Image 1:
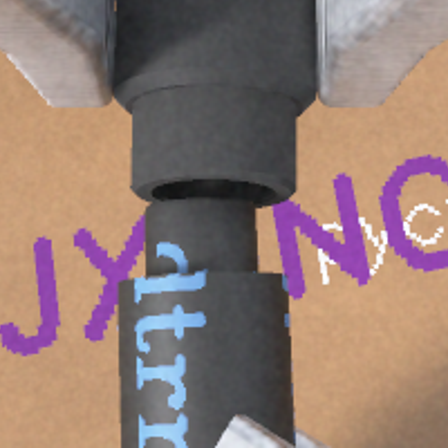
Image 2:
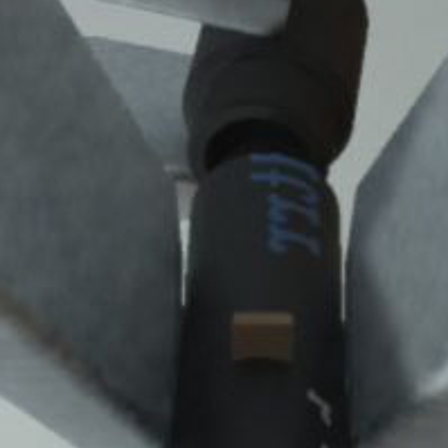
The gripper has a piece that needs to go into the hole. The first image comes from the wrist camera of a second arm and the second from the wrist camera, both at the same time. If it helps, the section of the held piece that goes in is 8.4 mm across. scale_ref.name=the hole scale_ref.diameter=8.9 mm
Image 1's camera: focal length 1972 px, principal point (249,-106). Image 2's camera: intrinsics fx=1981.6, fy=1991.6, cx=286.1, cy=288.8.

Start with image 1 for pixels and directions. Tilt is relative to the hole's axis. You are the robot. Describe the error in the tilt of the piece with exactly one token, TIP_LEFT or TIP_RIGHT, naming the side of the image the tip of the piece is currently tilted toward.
TIP_LEFT
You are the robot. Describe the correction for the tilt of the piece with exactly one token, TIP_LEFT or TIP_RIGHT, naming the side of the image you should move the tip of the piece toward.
TIP_RIGHT
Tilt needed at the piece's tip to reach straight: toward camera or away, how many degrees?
Away, 6°
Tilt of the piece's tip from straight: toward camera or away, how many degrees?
Toward, 6°
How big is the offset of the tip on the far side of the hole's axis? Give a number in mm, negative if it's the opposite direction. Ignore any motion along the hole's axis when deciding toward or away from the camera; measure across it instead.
1.0
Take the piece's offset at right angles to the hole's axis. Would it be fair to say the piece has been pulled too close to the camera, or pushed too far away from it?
pushed
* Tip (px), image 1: (199,204)
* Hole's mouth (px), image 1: (213,193)
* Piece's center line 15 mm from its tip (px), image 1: (207,412)
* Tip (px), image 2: (265,178)
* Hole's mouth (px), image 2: (257,162)
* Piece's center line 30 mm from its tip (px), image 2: (261,411)
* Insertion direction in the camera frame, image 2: [0.11, -0.63, 0.77]
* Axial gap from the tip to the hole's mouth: 0.6 mm
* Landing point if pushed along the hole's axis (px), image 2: (266,174)
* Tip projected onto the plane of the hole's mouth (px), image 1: (199,196)
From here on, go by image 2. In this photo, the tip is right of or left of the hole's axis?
Right
